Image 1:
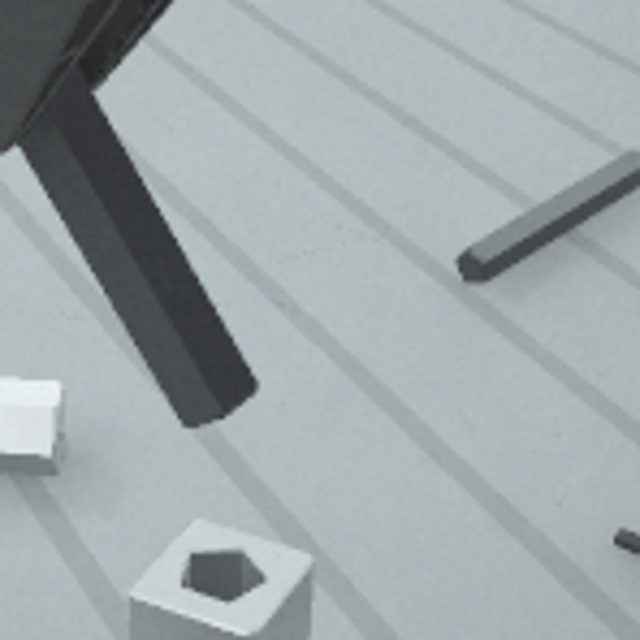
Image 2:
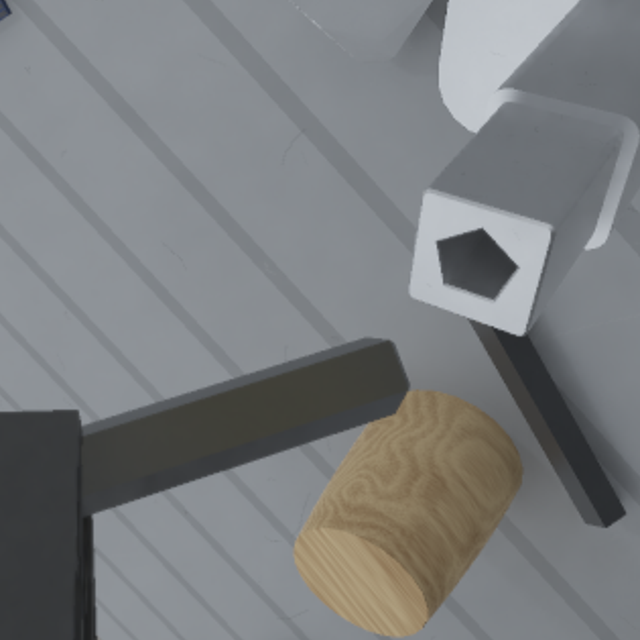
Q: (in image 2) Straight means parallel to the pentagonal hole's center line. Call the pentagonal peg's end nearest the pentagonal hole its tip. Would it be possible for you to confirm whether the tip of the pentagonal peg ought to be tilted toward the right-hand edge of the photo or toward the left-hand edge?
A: It ought to be tilted toward the left-hand edge.
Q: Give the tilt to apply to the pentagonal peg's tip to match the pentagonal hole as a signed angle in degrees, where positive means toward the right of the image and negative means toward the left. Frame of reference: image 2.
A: -31°
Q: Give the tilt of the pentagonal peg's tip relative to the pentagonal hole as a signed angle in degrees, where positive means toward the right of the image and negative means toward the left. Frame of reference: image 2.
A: +31°
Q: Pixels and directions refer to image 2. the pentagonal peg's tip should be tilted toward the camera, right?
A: no
